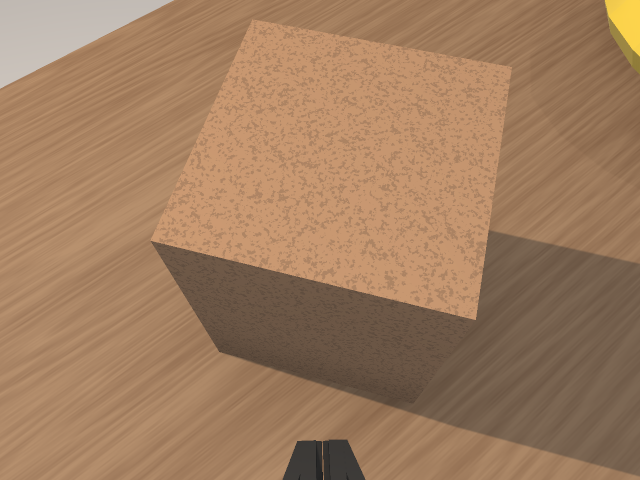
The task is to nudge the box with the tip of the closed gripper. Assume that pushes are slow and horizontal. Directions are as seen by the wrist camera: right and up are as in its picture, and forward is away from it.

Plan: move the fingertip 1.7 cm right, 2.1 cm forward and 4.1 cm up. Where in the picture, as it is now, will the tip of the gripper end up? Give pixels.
[384, 265]

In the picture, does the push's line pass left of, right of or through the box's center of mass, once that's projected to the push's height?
Right of it

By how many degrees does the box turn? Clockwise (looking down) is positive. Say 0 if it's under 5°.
-17

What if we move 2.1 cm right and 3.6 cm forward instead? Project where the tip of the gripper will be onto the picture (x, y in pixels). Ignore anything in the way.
[393, 403]

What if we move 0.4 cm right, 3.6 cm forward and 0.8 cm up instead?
[336, 377]
